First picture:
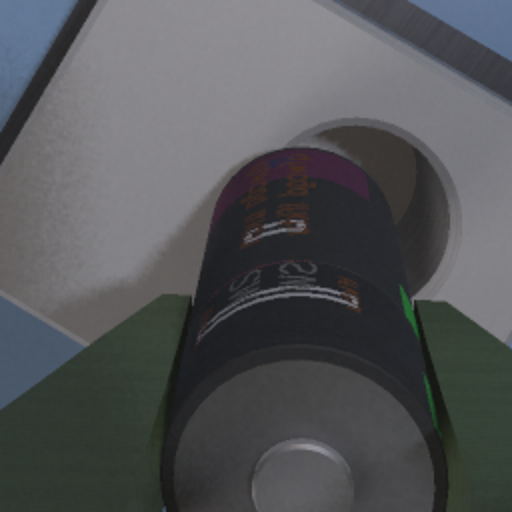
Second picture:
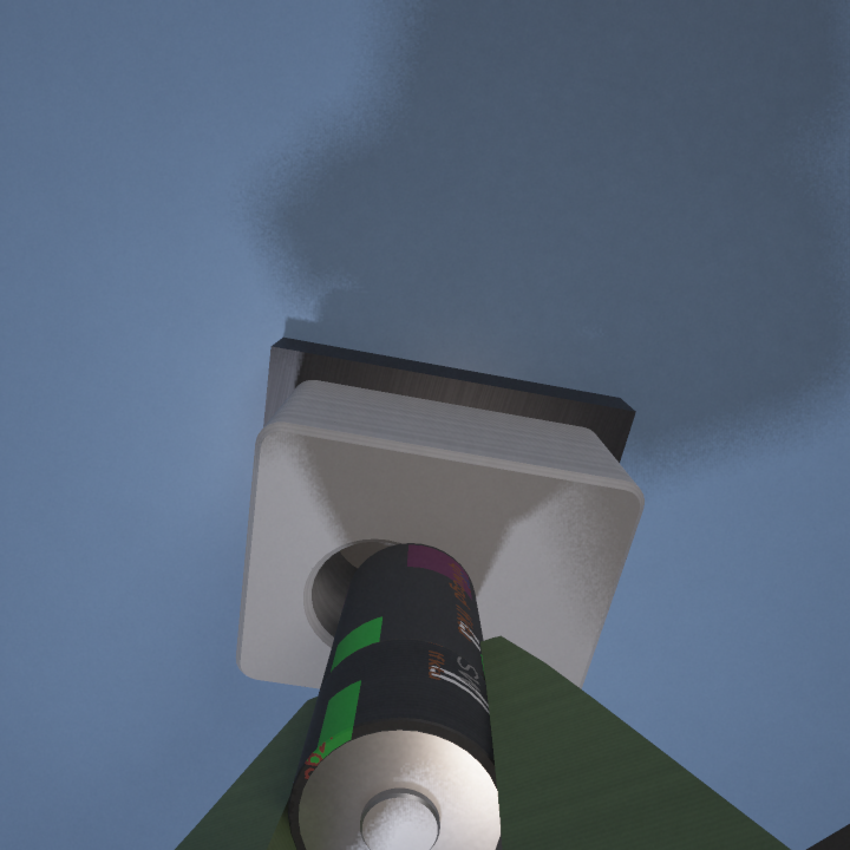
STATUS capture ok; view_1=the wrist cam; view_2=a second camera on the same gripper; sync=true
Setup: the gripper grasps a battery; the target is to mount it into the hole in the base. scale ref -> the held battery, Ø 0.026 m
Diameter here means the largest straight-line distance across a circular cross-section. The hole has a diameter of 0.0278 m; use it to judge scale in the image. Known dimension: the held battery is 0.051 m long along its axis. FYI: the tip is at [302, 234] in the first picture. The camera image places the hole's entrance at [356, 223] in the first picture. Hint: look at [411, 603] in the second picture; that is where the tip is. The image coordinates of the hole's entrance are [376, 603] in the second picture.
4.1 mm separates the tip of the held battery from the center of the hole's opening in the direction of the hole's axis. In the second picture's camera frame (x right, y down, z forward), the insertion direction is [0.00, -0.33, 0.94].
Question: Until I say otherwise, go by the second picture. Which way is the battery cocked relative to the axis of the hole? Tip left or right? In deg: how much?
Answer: right, 1°
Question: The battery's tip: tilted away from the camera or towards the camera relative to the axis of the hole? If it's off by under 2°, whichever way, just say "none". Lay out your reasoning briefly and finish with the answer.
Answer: If it were straight, the battery would be seen about 37° from end-on
It's seen about 28° from end-on
Its back end leans 37 - 28 = 9° towards the camera, so its tip points away from the camera
=> away
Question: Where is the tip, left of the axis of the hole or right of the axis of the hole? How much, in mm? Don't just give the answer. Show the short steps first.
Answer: Tip at [411, 603], hole at [376, 603]
Gap along the axis ≈ 4.1 mm
Pushed straight in, it lands at [411, 590]
Its miss has a component of 34.1 px right
Scale that way ≈ 4.79 px/mm
Offset = 34.1 / 4.79 = 7.1 mm
=> right, 7.1 mm
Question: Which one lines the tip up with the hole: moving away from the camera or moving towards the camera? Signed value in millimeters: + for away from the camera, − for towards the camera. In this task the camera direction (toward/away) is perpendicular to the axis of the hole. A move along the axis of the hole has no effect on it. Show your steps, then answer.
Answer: The second picture: tip at [411, 603], hole at [376, 603]
The first picture: tip at [302, 234], hole at [356, 223]
Let g be the gap along the axis, d the offset away from the second picture's camera, and s the offset to the right in the second picture
s ≈ 7.1 mm
In the second picture it looks -0.8 mm out along the axis: 0.6 g + 0.8 d - 0.04 s = -0.8
In the first picture it looks -1.0 mm out along the axis: 0.3 g - 0.67 d - 0.67 s = -1.0
Solving: g = 4.1 mm, d = -3.8 mm
=> +3.8
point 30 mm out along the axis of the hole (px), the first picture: [384, 303]
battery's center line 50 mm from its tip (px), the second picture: [400, 819]
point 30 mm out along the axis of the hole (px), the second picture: [360, 720]
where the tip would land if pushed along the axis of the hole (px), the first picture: [300, 225]
